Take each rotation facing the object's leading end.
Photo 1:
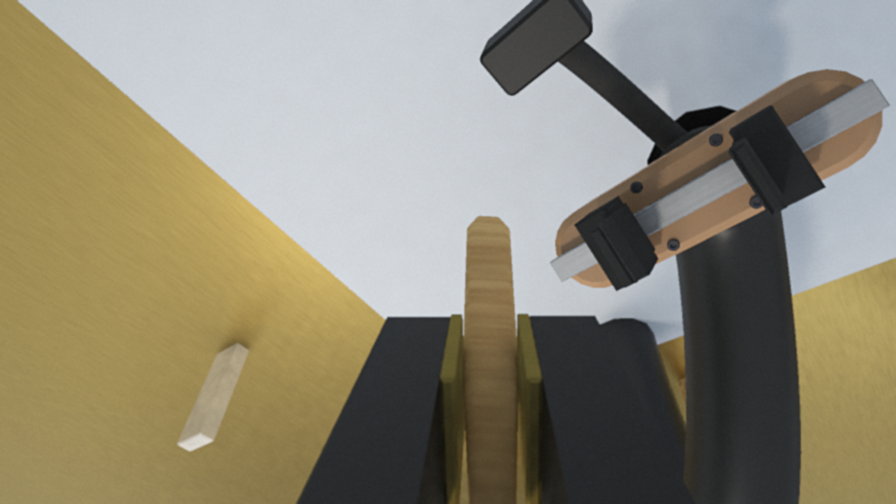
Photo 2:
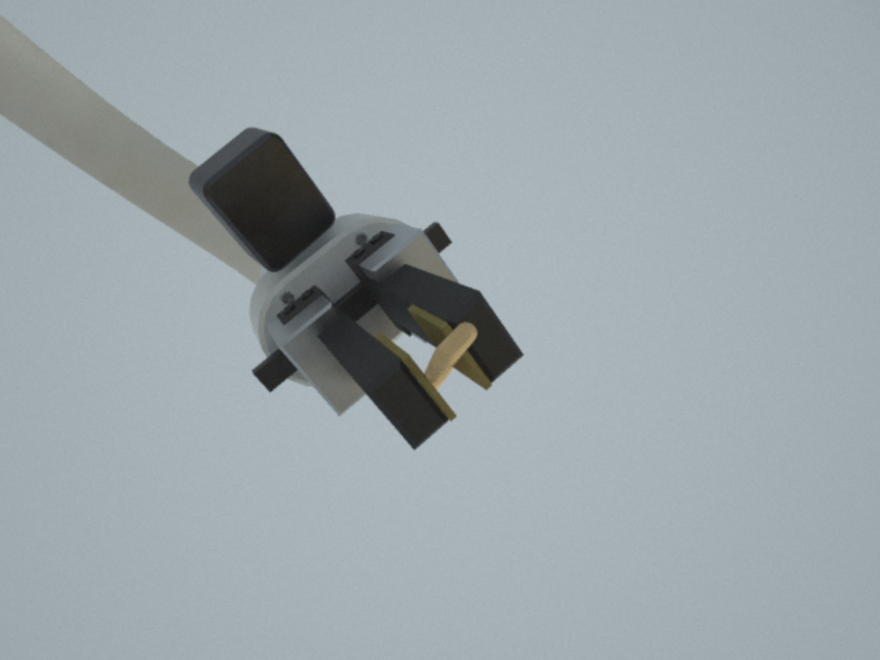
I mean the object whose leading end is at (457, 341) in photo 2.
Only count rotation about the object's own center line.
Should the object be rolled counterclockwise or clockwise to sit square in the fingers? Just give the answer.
Clockwise
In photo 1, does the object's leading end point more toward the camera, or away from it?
Away
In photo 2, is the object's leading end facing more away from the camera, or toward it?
Toward
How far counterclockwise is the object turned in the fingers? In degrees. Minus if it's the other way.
5
